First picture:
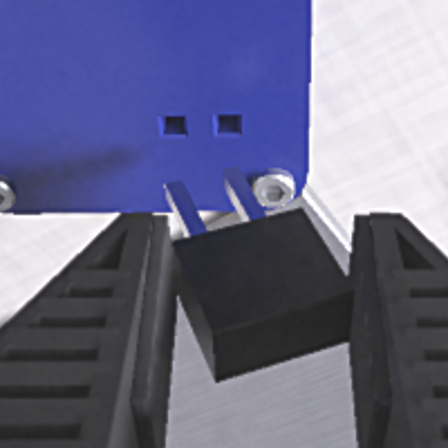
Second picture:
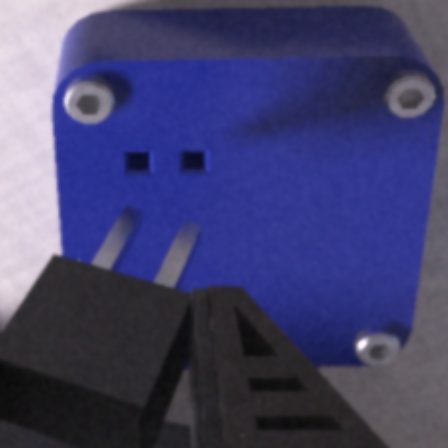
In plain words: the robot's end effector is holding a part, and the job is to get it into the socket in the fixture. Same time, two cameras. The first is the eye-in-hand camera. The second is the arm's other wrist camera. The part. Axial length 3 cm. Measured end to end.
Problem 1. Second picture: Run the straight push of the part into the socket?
No. Tilt the part's rear end 21° right, pivoting on its tip. Shift the part 0.9 mm right. Then slide it straight in.
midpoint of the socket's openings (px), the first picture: [200, 126]
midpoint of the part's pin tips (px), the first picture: [202, 181]
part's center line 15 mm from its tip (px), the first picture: [240, 253]
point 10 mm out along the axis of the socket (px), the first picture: [196, 170]
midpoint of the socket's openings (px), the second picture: [167, 162]
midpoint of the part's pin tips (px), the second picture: [163, 222]
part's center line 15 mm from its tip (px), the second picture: [119, 306]
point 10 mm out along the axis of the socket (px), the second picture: [169, 209]
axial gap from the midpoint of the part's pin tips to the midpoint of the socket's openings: 12.5 mm
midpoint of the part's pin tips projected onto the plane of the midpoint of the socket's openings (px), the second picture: [160, 163]
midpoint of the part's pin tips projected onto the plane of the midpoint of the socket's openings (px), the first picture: [206, 126]
